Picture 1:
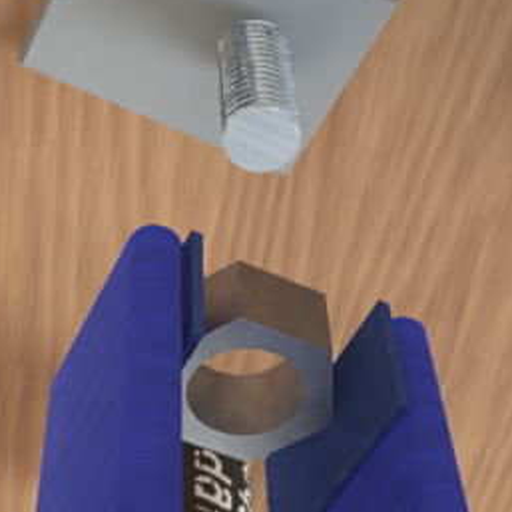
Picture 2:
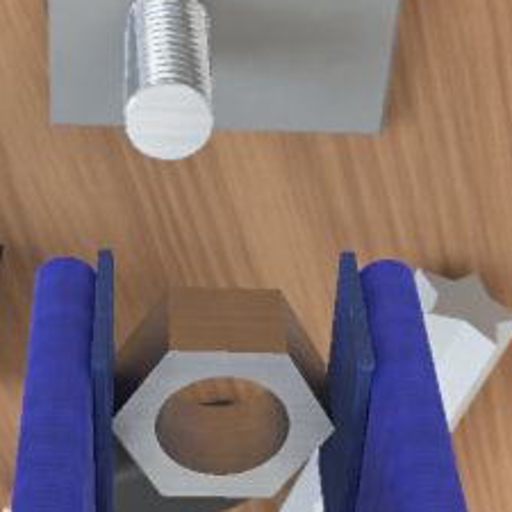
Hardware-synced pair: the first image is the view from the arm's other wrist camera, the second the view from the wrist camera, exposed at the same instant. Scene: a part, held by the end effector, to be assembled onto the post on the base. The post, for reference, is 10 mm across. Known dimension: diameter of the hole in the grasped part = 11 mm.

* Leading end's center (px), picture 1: [242, 333]
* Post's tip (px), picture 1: [261, 140]
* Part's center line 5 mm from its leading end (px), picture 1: [244, 367]
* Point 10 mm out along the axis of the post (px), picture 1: [265, 186]
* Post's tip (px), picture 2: [169, 123]
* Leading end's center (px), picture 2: [218, 359]
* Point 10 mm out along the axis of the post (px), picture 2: [169, 174]
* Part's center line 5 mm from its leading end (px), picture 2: [220, 398]
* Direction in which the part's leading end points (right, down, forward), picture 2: [-0.03, -0.61, 0.79]
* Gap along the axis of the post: 38.4 mm
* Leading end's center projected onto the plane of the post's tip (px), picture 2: [207, 126]
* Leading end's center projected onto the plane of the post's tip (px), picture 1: [232, 126]

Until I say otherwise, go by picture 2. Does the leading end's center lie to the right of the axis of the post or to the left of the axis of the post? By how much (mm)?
Right, 4.1 mm

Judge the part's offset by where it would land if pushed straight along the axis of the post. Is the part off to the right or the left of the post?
It's off to the right.
